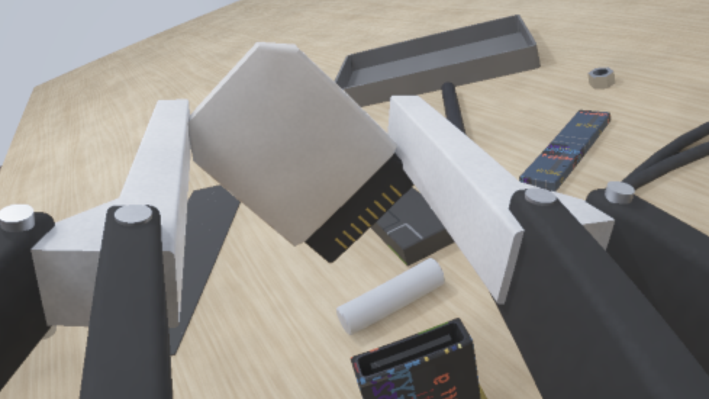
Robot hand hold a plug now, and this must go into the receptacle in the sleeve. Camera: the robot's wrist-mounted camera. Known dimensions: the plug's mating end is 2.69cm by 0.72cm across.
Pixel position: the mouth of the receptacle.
[410, 349]
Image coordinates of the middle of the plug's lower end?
[371, 216]
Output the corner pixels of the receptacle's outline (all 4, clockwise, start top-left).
[356, 358], [455, 321], [465, 339], [362, 377]
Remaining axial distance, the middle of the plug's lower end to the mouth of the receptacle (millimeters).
41 mm
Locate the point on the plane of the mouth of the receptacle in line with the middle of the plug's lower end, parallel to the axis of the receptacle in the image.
[406, 347]
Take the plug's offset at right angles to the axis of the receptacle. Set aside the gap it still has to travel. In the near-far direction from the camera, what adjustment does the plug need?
Move it nearer the camera.
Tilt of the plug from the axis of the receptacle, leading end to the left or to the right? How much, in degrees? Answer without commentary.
right, 28°
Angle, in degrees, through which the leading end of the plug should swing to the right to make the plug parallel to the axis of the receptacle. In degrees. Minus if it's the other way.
-28
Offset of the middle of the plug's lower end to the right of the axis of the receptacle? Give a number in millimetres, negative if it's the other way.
-1
